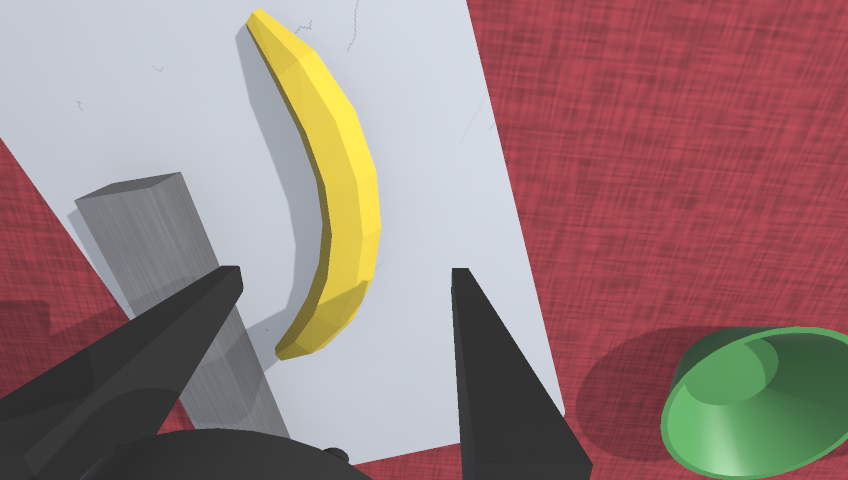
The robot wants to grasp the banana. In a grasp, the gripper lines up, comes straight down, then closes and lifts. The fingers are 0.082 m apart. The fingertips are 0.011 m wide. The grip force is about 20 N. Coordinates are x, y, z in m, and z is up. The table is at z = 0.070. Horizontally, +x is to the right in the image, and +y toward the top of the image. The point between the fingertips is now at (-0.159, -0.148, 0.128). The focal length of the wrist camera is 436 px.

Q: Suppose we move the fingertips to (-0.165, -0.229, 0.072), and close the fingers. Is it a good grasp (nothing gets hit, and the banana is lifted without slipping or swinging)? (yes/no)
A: no

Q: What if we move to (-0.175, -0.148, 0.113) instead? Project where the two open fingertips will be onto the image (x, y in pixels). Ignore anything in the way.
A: (220, 258) and (413, 260)

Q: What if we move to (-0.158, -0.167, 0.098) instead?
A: (275, 280) and (449, 281)

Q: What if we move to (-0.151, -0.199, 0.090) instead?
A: (303, 325) and (460, 327)

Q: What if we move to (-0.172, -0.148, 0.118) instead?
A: (221, 264) and (419, 266)

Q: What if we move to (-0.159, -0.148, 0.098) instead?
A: (267, 244) and (448, 246)

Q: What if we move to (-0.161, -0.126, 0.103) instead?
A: (252, 203) and (446, 204)

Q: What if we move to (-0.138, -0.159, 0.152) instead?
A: (280, 339) and (513, 342)
